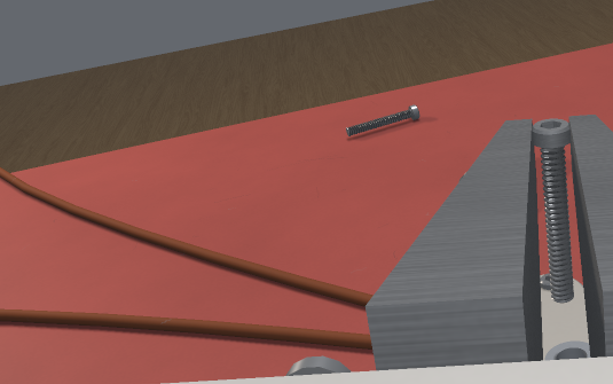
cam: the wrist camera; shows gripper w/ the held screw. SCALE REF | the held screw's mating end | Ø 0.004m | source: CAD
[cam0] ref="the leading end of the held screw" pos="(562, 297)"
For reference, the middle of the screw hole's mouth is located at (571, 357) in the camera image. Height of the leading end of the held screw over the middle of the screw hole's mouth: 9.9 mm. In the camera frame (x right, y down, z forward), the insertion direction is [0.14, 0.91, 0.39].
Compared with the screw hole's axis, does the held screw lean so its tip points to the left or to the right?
left
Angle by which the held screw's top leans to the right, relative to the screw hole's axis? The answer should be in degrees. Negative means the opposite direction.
4
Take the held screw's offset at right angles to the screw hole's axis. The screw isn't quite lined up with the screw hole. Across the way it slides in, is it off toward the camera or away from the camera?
away
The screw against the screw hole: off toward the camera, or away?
away
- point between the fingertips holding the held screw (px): (552, 144)
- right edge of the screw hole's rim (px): (587, 354)
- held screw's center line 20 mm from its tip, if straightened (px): (547, 190)
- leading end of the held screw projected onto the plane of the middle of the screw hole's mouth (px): (569, 346)
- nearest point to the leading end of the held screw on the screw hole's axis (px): (564, 307)
